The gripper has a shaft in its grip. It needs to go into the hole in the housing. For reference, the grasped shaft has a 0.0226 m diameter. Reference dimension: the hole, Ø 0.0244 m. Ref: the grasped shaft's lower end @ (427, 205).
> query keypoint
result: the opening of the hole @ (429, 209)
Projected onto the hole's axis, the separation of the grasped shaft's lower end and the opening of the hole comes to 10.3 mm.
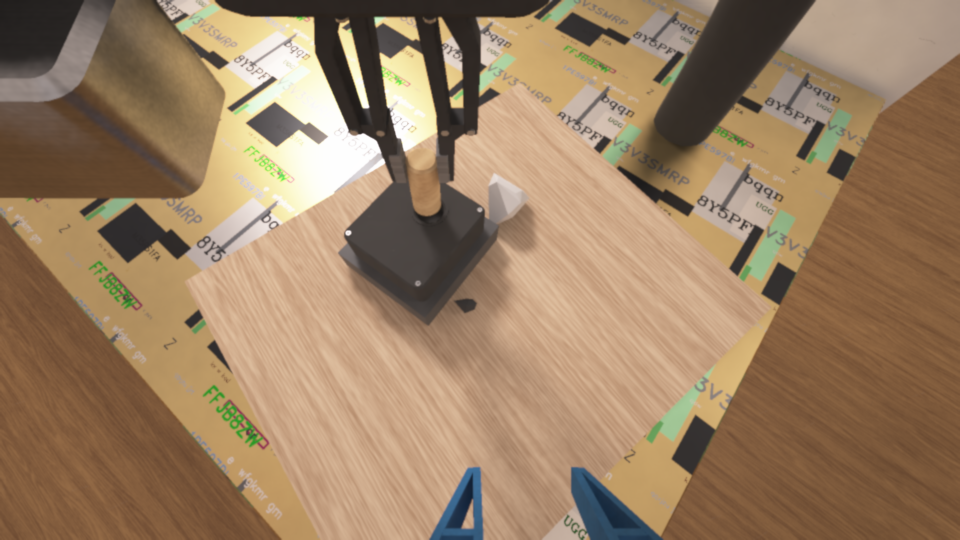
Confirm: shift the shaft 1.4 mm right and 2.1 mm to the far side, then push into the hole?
Yes. It's already straight, so go ahead.
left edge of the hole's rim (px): (415, 211)
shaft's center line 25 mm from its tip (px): (425, 187)
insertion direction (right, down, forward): [-0.01, 0.39, 0.92]
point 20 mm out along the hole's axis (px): (427, 196)
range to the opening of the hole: 32.8 cm
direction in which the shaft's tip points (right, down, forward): [-0.04, 0.40, 0.92]
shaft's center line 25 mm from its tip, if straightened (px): (424, 187)
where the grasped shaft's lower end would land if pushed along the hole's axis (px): (428, 211)
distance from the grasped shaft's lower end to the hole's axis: 2.5 mm
